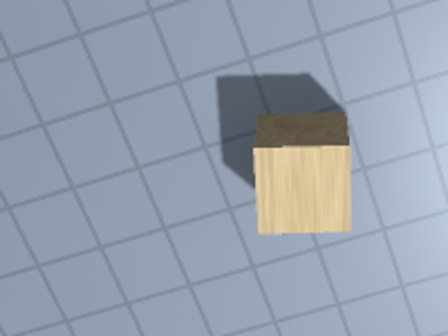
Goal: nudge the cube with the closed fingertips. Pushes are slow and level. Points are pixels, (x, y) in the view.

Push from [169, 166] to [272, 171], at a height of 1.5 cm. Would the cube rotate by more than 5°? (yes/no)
no
